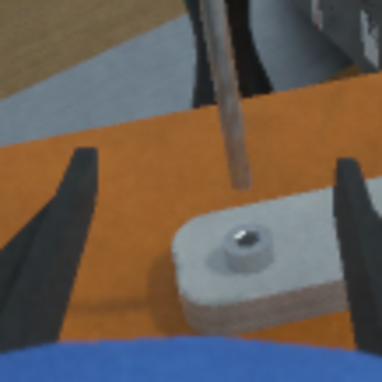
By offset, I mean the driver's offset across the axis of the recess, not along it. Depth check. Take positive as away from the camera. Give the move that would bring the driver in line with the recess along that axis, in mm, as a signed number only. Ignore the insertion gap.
+1.9

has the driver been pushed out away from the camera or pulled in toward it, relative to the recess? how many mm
pulled in toward the camera, 1.9 mm

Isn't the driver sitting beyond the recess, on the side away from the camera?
No
